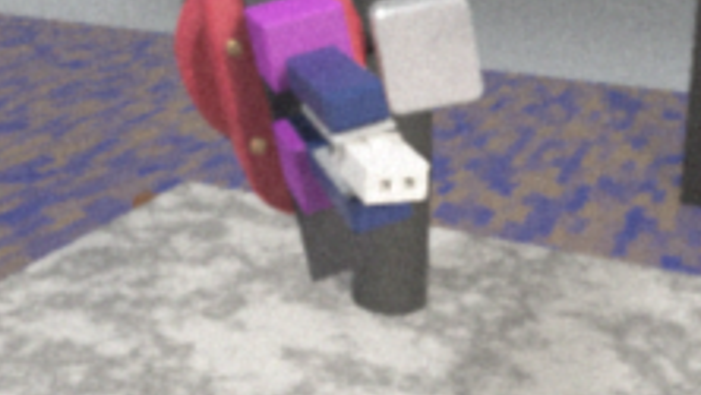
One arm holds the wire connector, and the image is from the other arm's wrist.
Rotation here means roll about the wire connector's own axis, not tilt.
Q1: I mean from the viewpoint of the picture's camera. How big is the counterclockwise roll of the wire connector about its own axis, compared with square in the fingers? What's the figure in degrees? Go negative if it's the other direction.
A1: -15
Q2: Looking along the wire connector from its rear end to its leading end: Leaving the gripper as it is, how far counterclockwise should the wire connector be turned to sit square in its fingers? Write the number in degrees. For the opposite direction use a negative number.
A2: -15
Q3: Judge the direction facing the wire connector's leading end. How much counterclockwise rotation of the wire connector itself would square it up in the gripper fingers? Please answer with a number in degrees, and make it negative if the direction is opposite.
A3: 15
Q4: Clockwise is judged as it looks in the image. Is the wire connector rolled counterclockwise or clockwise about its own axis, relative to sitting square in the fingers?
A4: clockwise
